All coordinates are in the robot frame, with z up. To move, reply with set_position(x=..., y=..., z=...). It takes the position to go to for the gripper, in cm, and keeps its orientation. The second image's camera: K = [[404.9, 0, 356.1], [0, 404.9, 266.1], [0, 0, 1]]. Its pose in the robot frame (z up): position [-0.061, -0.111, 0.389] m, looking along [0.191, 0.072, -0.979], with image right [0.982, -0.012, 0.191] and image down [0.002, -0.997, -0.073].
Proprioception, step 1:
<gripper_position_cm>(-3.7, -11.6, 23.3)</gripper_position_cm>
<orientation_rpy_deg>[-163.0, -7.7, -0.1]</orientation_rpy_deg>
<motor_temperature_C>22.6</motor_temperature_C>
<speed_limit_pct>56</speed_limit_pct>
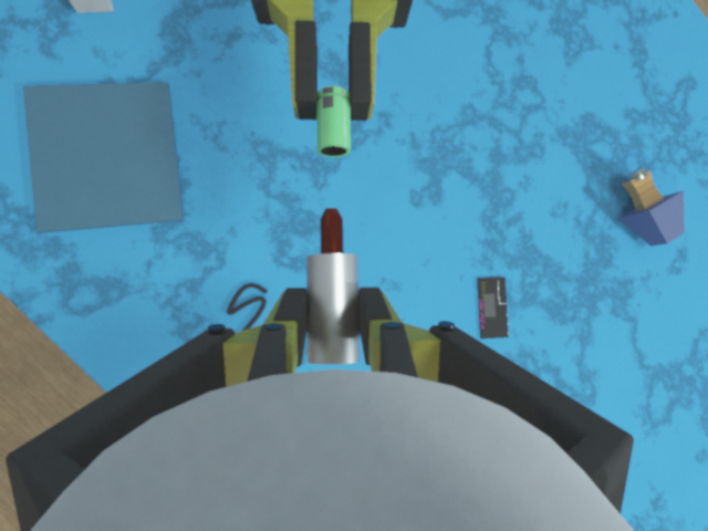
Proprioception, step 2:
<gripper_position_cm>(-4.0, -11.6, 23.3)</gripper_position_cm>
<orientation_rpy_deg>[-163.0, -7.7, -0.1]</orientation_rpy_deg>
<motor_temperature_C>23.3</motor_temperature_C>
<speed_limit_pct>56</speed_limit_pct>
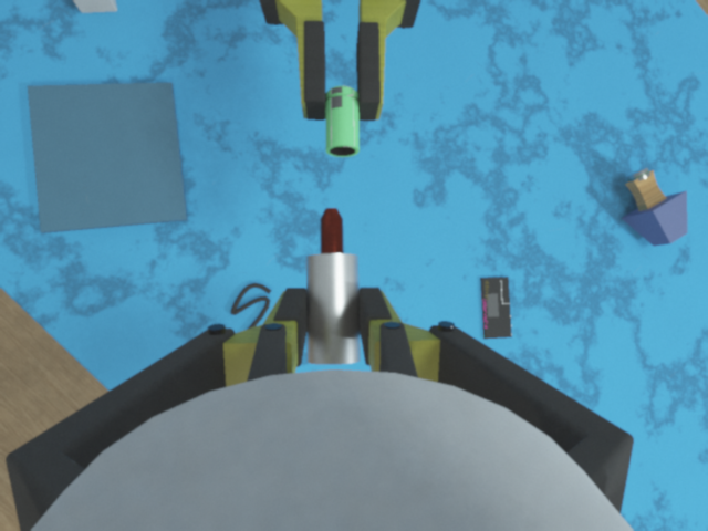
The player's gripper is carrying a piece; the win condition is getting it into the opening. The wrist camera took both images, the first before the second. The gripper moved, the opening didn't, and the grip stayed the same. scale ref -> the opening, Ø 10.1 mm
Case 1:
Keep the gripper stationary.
set_position(x=-4.0, y=-11.6, z=23.3)
